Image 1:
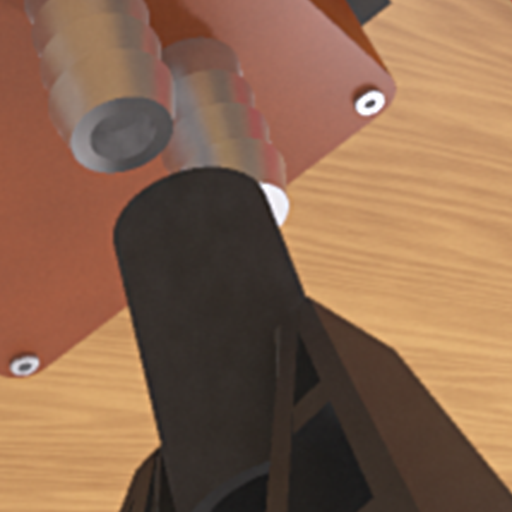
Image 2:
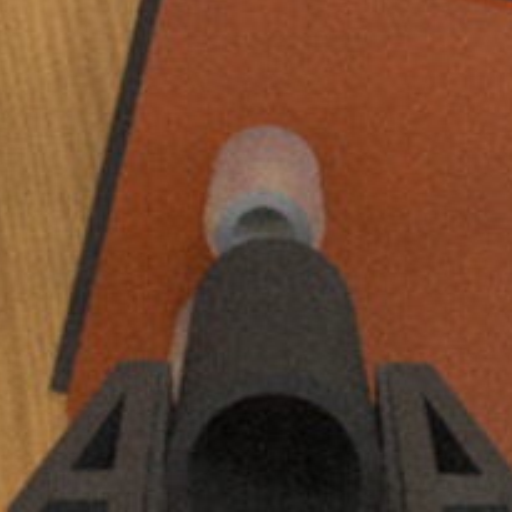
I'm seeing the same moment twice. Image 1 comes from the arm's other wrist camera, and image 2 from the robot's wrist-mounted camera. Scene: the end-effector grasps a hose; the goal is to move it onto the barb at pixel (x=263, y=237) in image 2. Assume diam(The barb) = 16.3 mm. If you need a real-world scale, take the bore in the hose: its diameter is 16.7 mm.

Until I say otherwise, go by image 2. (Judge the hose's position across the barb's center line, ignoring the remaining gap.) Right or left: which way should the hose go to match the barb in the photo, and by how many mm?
Left, 1.5 mm
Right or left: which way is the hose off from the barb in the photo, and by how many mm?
Right, 1.5 mm
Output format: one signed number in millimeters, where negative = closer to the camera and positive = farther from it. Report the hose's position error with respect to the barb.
9.1
